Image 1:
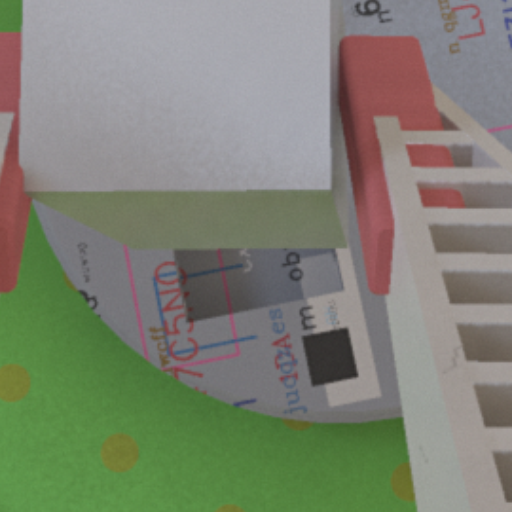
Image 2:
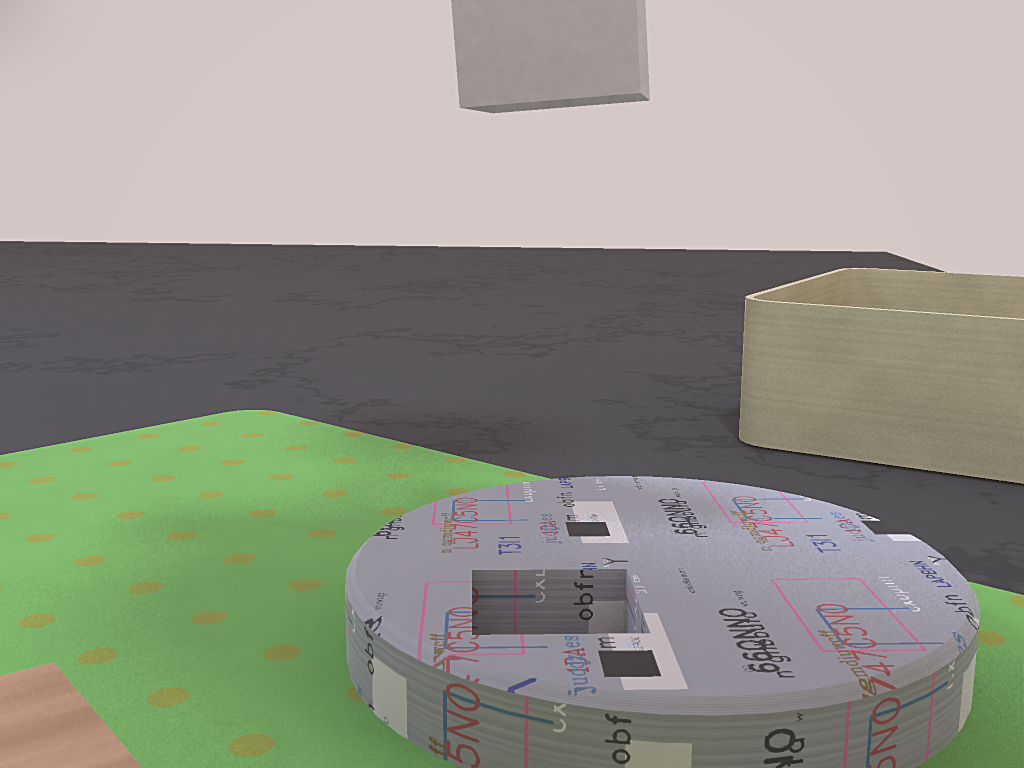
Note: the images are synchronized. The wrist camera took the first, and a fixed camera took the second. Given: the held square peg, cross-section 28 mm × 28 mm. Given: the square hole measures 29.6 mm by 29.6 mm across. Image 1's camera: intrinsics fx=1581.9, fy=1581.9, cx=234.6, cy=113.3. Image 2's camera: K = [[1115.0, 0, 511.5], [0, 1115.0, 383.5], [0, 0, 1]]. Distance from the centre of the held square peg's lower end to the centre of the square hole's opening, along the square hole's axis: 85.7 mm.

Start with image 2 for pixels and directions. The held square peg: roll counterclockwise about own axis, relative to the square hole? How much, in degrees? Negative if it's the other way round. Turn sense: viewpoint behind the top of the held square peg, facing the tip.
-12
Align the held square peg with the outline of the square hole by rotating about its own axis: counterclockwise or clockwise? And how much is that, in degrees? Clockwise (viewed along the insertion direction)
Counterclockwise, 12 degrees
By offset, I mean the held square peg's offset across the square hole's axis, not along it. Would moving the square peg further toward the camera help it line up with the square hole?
Yes
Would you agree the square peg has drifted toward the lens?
No
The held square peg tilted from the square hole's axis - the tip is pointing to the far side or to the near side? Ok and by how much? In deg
0 degrees
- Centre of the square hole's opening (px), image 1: (249, 228)
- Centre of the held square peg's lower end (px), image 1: (240, 142)
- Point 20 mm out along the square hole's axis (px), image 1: (248, 216)
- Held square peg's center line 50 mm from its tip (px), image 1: (195, 70)
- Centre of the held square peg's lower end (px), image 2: (560, 104)
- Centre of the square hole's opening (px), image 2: (555, 599)
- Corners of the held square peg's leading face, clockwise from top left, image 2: (459, 107), (640, 92), (649, 100), (493, 113)
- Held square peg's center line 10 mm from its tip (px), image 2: (556, 41)
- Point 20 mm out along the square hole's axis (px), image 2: (556, 491)
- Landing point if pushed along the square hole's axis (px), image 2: (554, 593)
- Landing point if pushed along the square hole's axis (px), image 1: (246, 213)
